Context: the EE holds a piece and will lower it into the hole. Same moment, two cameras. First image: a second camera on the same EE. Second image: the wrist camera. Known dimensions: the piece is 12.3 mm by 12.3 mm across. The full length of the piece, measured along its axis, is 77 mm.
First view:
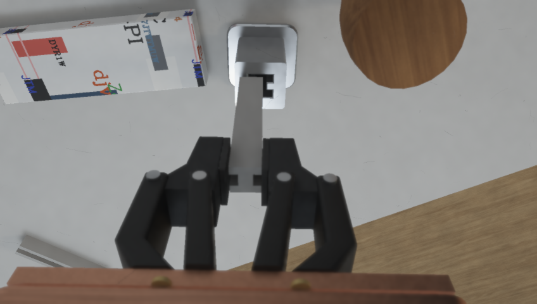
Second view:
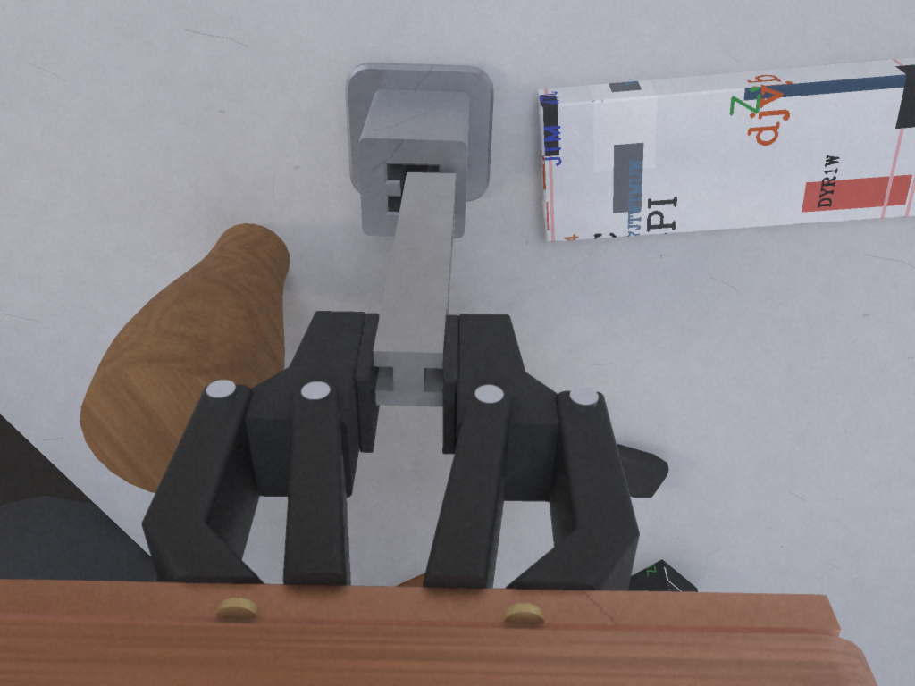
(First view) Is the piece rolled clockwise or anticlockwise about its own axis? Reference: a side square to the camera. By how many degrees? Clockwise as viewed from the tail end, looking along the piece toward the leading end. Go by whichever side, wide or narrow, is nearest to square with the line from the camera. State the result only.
4° anticlockwise

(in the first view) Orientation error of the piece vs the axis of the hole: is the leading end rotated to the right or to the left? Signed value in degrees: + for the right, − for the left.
0

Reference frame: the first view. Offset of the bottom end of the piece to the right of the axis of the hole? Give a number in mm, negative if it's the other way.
-4.9

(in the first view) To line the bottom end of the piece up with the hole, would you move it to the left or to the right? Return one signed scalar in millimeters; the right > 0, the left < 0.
4.9

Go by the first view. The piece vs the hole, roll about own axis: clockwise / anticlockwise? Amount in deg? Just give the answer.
0°

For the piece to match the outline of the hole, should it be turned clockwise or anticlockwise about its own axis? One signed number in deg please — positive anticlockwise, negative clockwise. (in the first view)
0
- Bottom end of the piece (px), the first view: [251, 87]
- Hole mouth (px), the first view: [260, 86]
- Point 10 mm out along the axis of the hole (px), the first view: [260, 95]
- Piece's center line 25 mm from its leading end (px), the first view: [249, 111]
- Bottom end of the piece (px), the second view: [431, 195]
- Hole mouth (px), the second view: [413, 190]
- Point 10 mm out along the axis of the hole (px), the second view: [410, 207]
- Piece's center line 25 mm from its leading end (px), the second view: [425, 241]
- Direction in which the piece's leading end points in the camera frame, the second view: [0.03, -0.58, 0.82]
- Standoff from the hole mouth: 2.2 mm
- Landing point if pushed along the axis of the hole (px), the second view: [431, 191]
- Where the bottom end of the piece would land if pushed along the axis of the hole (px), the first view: [251, 85]
